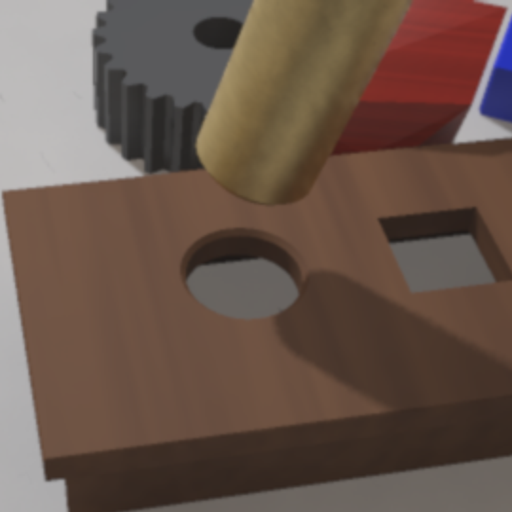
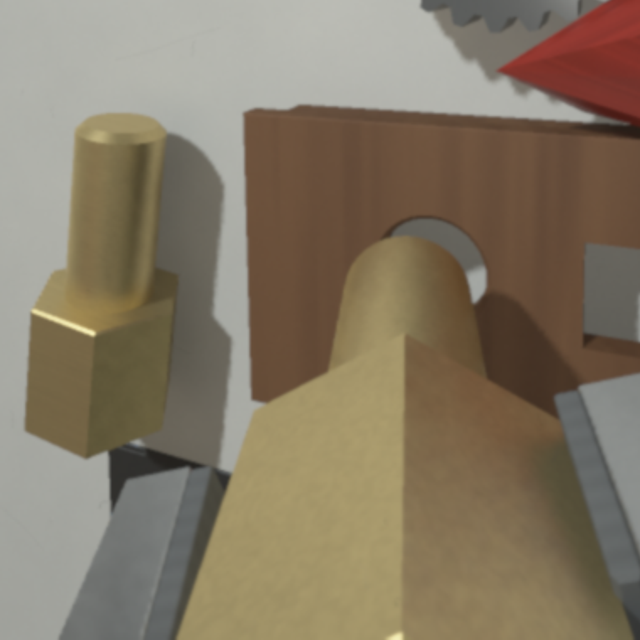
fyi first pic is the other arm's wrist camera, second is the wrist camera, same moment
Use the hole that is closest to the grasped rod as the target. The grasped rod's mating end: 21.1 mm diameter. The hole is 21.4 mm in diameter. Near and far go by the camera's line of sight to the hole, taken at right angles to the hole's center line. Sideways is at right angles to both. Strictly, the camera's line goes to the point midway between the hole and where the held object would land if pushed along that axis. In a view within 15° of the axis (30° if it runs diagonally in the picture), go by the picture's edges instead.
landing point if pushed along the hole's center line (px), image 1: [240, 251]
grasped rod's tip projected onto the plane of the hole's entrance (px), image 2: [433, 248]
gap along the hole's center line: 0.0186 m
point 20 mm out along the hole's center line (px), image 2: [401, 323]

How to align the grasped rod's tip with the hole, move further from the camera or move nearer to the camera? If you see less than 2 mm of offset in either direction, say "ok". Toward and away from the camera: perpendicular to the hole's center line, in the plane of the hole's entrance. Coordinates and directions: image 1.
nearer

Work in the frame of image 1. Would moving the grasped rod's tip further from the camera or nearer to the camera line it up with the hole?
nearer

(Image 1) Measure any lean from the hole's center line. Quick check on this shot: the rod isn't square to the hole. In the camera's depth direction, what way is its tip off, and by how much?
Toward the camera, 4°

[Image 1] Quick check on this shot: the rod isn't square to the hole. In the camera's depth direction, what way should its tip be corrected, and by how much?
Away from the camera, 4°
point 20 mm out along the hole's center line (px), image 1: [256, 184]

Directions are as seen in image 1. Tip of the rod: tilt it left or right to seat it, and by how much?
Right by 15°

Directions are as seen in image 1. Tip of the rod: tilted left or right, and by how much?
Left by 15°
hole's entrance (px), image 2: [430, 273]
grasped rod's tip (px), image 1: [251, 170]
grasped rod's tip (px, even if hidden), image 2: [407, 290]
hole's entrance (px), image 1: [244, 271]
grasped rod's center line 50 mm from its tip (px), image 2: [405, 547]
